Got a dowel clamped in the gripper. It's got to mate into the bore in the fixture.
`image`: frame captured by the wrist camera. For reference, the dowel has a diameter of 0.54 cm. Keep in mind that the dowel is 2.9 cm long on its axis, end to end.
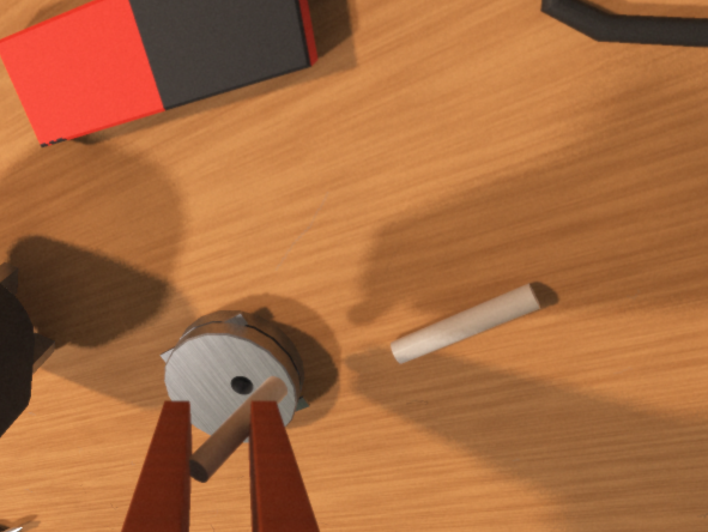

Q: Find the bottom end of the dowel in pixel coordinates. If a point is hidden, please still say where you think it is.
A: (276, 387)
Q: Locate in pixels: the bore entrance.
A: (242, 385)
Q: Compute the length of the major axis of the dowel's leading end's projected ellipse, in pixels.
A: 25 px
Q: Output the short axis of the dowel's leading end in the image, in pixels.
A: 17 px
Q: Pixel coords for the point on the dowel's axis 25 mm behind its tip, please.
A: (209, 457)
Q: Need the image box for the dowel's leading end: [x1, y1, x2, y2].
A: [266, 376, 287, 397]
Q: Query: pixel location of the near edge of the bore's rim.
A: (245, 376)
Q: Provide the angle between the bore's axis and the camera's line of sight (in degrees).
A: 40.8 deg
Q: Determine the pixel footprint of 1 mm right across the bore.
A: 4.2
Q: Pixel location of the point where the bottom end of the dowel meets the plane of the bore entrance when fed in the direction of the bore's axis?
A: (283, 367)
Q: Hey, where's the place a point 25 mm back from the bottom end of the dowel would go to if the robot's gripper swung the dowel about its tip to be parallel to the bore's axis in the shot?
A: (248, 470)
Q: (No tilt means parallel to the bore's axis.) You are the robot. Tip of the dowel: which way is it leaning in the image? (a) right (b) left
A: a
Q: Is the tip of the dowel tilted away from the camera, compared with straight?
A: No
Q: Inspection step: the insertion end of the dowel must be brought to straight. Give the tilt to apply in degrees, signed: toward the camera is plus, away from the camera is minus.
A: -5.3°
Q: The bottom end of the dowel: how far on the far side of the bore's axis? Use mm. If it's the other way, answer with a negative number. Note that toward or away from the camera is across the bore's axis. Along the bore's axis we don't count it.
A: -9.5
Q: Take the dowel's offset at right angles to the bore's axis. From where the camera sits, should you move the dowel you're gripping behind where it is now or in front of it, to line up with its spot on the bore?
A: Behind
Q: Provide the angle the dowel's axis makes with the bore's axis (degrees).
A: 18.3 deg
